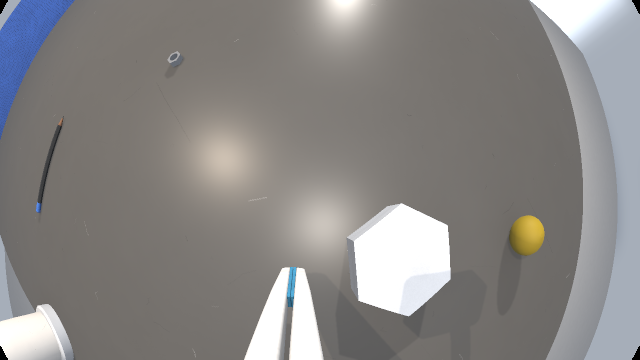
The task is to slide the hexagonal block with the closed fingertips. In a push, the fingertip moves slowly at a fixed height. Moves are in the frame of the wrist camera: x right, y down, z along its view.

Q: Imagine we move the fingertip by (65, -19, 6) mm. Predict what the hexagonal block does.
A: It slides, and turns clockwise by about 20° (seen from above).

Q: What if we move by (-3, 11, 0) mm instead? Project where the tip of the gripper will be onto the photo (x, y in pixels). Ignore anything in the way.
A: (288, 289)

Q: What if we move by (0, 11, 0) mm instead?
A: (294, 288)

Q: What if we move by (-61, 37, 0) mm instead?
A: (205, 313)
